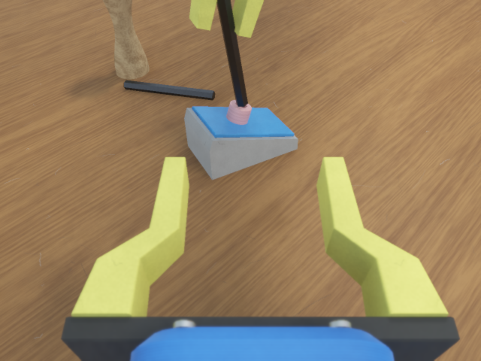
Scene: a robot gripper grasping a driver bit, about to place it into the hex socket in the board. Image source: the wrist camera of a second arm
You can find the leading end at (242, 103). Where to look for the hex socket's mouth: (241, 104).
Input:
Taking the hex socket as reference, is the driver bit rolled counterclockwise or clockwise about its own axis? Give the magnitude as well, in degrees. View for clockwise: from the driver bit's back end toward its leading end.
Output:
Unclear from this view: probably between 42 degrees clockwise and 4 degrees clockwise. A closer look or another angle would help.
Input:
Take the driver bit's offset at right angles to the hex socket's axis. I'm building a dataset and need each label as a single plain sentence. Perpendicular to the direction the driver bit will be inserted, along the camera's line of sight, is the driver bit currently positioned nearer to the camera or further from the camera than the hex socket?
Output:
It is positioned nearer to the camera.
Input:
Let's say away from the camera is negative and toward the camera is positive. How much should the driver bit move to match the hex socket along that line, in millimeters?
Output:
-5.6 mm
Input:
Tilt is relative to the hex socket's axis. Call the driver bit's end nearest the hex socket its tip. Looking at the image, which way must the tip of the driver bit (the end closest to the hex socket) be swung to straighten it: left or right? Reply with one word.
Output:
left
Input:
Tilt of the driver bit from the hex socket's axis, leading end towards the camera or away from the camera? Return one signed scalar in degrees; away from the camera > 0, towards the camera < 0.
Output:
+23
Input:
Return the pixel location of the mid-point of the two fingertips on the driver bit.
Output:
(219, 27)
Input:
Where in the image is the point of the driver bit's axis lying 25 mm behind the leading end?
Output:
(235, 66)
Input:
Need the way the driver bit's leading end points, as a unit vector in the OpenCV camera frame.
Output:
[0.15, 0.61, 0.78]
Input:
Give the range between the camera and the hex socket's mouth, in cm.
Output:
25.3 cm
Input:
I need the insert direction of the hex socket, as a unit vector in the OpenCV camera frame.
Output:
[-0.27, 0.80, 0.53]
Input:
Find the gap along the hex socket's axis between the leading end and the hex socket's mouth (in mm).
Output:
3.2
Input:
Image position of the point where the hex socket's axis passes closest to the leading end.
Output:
(242, 99)
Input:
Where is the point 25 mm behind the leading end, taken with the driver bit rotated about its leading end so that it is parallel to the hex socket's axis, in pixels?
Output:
(255, 59)
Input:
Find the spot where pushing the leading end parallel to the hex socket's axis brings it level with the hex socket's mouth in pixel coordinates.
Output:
(240, 108)
